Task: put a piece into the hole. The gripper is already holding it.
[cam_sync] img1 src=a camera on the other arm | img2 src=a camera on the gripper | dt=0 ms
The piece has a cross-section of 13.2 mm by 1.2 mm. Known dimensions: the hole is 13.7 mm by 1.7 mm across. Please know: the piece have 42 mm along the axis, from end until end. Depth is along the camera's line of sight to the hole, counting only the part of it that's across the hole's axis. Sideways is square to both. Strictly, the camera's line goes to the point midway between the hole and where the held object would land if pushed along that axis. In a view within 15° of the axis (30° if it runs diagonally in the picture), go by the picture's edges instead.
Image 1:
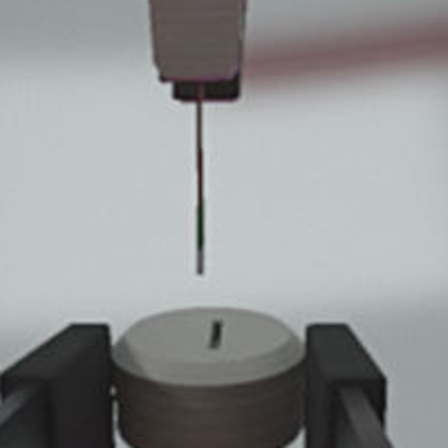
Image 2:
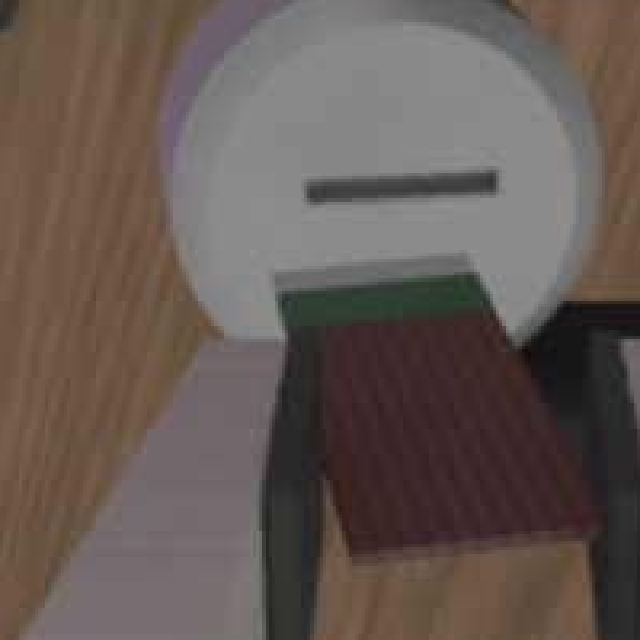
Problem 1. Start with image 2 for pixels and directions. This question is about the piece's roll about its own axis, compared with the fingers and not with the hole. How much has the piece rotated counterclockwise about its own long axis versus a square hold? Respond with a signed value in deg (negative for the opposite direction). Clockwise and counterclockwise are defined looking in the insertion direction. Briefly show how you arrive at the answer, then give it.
Across its leading end, its midline runs from (271, 280) to (466, 260)
Square in the fingers, that would run from (271, 276) to (466, 265)
So it's rolled about 3° counterclockwise
Answer: +3

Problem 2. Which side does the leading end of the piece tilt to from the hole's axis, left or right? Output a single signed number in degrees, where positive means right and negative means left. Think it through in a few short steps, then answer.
Leading end at (369, 270)
30 mm back along its center line: (442, 448)
If it were straight, that would be at (450, 449)
The difference has a component of 6.4 px left
At about 18.09 px/mm, that's 6.4 / 18.09 = 0.4 mm
Its rear end leans asin(0.4 / 30) = 1° that way, so its leading end points right
Answer: +1

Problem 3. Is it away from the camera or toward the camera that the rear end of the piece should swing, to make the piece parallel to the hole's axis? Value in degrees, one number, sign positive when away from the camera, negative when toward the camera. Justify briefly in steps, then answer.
If it were straight, the piece would be seen about 21° from end-on
It's seen about 21° from end-on
Its rear end leans 21 - 21 = 0°
Answer: 0

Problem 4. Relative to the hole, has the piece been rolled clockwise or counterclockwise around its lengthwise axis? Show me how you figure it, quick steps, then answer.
Across its leading end, its midline runs from (271, 280) to (466, 260)
Matched to the hole, that would run from (271, 276) to (466, 265)
So it's rolled about 3° counterclockwise
Answer: Counterclockwise

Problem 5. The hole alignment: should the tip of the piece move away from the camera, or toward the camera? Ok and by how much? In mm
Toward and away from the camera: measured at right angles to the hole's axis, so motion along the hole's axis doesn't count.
Toward, 0.6 mm
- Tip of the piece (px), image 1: (201, 265)
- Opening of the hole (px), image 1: (216, 332)
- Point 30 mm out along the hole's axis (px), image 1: (213, 144)
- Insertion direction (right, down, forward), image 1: [0.00, 0.96, 0.28]
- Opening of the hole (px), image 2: (403, 187)
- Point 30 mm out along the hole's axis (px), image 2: (485, 338)
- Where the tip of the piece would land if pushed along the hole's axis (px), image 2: (348, 223)
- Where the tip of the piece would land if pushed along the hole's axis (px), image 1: (202, 324)

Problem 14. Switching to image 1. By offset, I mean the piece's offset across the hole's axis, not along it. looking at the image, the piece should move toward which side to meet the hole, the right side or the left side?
the right side

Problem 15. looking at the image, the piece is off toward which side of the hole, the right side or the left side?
the left side
